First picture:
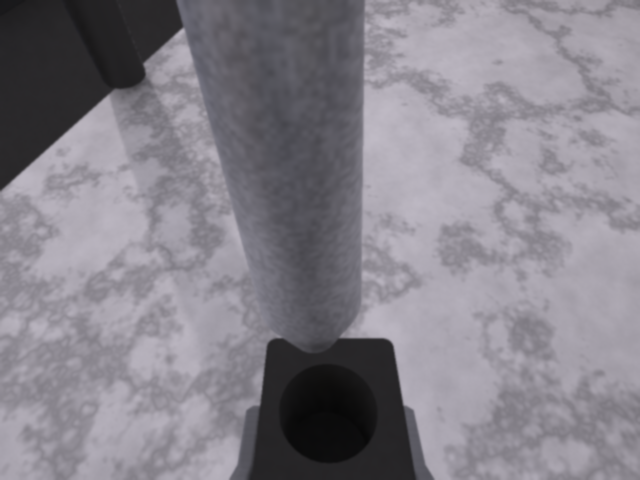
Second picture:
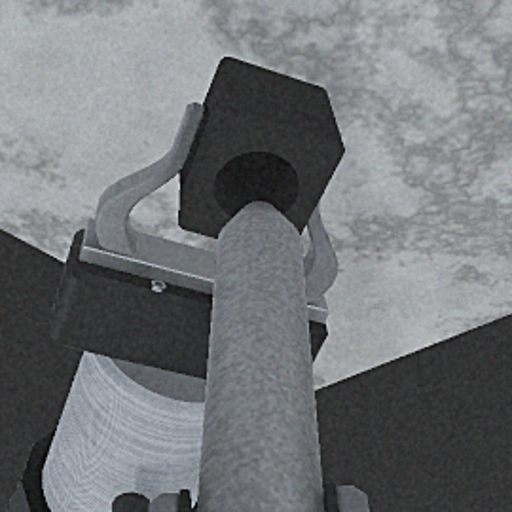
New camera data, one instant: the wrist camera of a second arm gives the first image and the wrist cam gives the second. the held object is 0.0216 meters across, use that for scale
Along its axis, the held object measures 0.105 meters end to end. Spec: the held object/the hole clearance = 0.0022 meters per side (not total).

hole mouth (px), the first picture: (328, 408)
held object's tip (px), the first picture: (314, 333)
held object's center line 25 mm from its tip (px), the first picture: (305, 258)
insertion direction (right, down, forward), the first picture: [0.00, 0.75, 0.66]
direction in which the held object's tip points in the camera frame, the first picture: [0.07, 0.75, 0.66]
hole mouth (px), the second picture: (256, 188)
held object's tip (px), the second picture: (259, 217)
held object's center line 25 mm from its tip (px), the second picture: (259, 276)
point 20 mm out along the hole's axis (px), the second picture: (260, 228)
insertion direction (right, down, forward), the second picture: [-0.02, -0.55, 0.84]
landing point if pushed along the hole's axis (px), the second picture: (253, 167)
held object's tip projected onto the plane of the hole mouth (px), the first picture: (315, 385)

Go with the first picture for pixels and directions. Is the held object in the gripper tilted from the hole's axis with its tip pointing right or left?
right

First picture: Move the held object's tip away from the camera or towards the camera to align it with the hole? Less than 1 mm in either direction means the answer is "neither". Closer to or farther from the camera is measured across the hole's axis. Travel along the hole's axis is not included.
towards

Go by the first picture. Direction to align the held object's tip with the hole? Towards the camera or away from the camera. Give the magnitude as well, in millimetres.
6 mm towards

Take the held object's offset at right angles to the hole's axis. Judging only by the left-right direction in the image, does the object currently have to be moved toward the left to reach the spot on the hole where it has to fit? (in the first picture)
No

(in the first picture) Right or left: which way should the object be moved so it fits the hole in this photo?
right
